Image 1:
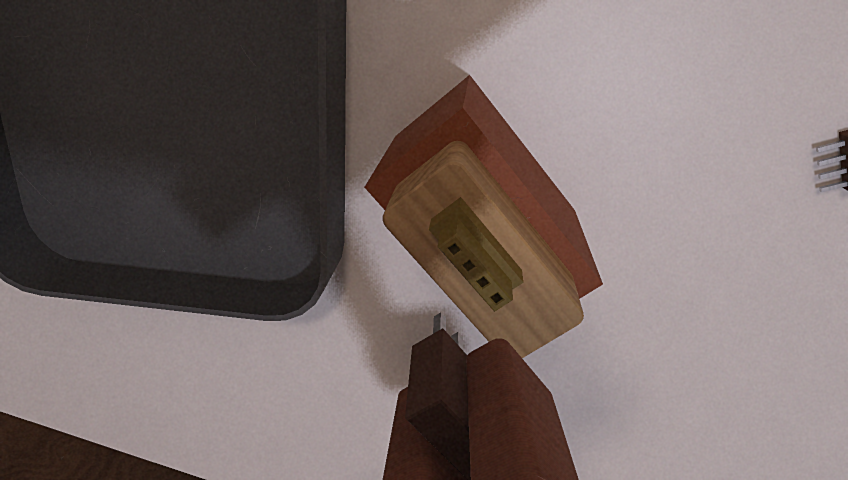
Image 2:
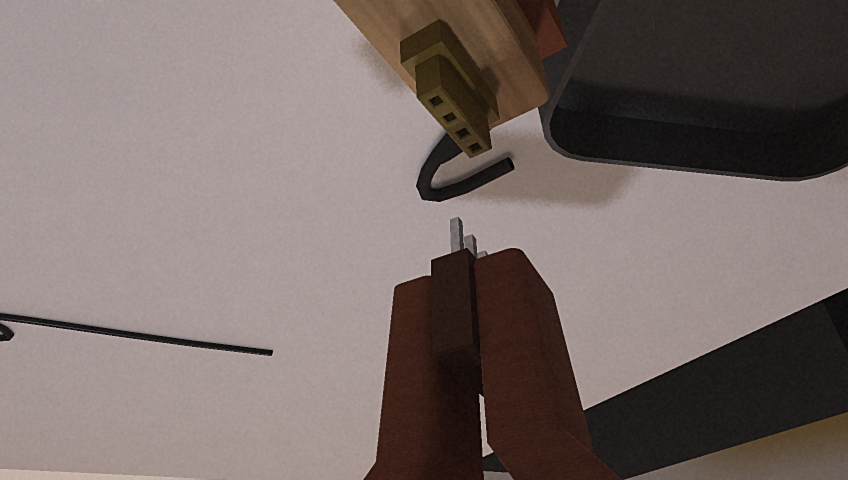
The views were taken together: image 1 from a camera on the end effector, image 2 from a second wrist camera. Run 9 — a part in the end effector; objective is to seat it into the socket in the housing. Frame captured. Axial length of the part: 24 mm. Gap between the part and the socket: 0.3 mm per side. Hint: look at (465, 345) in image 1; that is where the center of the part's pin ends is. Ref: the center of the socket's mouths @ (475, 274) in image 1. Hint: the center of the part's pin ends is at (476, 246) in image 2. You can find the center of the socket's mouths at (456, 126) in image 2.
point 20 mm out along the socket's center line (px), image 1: (473, 323)
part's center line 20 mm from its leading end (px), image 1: (467, 432)
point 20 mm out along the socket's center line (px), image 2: (465, 207)
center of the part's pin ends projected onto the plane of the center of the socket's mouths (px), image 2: (462, 127)
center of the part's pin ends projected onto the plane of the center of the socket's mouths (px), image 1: (470, 273)
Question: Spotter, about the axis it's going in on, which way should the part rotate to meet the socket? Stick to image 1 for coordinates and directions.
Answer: Counterclockwise
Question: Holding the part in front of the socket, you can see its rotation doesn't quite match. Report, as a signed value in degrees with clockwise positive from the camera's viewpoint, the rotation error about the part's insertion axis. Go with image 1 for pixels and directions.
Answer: +3 degrees
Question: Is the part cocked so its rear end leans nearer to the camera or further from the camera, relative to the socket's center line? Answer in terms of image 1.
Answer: further
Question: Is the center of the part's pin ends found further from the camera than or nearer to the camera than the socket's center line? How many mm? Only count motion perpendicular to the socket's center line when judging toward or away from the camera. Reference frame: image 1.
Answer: nearer, 0.2 mm
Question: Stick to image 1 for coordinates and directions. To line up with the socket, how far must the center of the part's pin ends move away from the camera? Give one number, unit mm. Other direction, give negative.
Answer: 0.2
